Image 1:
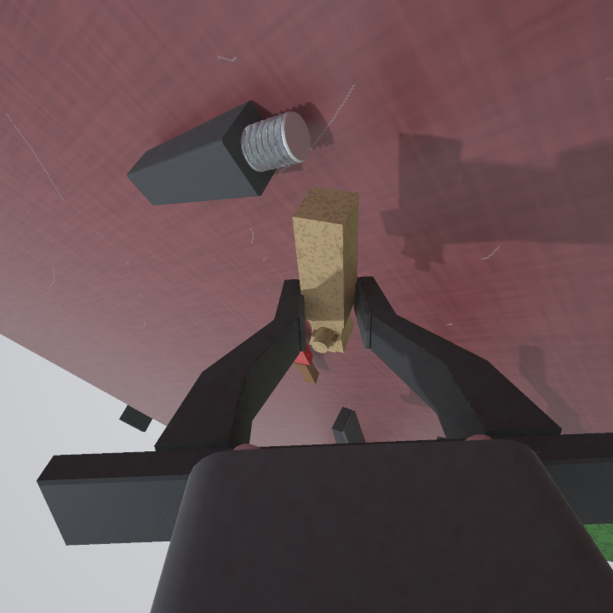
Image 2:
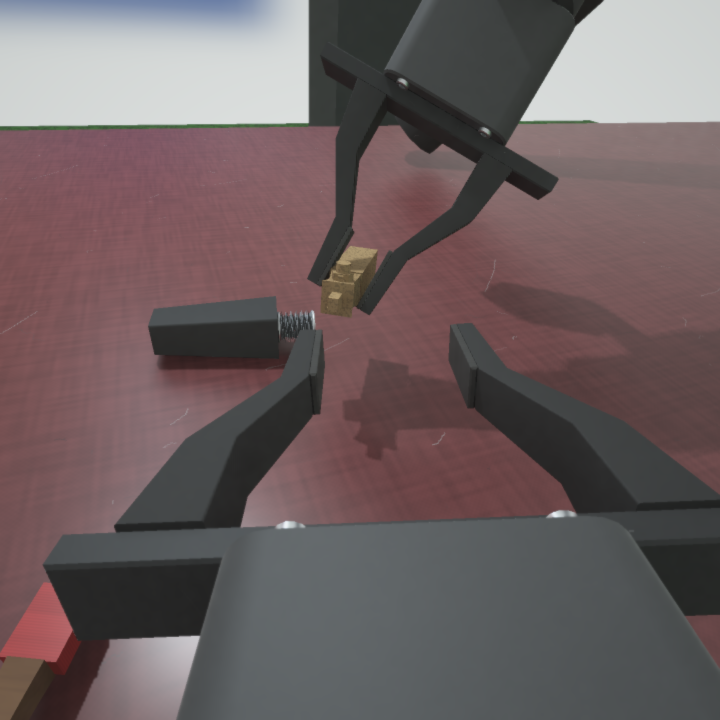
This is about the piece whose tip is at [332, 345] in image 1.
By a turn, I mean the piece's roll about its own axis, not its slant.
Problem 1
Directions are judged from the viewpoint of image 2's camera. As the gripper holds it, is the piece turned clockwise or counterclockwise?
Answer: counterclockwise
